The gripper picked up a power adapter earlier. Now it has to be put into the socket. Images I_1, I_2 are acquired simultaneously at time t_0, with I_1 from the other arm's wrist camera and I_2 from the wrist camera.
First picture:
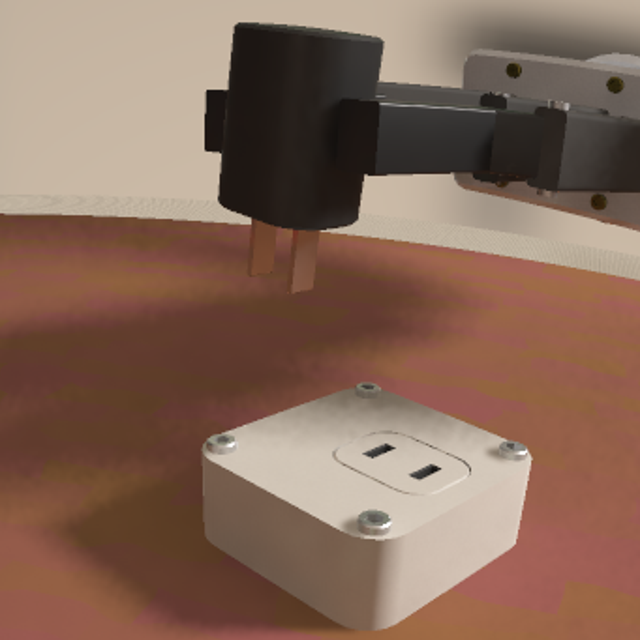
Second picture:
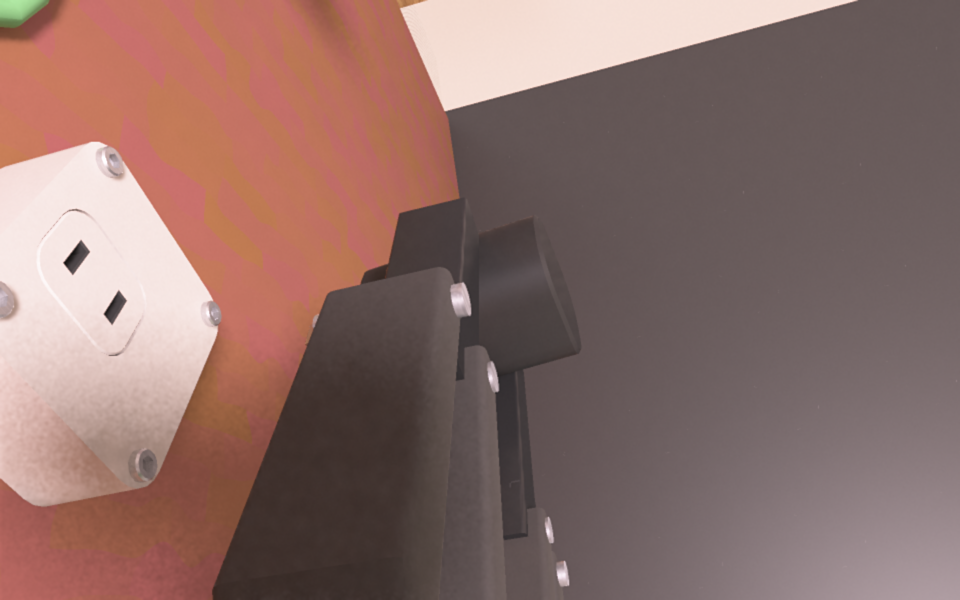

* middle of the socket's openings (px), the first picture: [401, 461]
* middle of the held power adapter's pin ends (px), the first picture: [279, 282]
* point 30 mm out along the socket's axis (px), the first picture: [415, 325]
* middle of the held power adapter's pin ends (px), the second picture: [322, 356]
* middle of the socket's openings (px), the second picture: [96, 282]
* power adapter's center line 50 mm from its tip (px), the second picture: [536, 291]
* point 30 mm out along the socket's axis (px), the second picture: [236, 248]
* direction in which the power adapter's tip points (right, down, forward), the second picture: [-0.93, 0.29, 0.22]
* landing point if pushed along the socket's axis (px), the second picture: [192, 385]
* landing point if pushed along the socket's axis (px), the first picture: [275, 415]
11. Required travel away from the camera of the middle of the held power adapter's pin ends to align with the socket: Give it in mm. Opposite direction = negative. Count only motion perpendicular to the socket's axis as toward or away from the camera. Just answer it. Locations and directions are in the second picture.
-23.1
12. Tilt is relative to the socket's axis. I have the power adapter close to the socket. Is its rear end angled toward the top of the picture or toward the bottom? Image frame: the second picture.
Top
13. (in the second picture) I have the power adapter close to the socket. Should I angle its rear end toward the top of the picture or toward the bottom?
Bottom
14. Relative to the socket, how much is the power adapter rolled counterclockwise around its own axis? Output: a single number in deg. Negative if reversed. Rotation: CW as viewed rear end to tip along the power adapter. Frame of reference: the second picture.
0
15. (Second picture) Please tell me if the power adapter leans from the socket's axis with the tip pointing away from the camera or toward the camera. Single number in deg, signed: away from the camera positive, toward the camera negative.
3
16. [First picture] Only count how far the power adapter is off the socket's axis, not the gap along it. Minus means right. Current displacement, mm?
28.3 mm
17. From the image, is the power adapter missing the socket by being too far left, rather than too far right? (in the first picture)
Yes
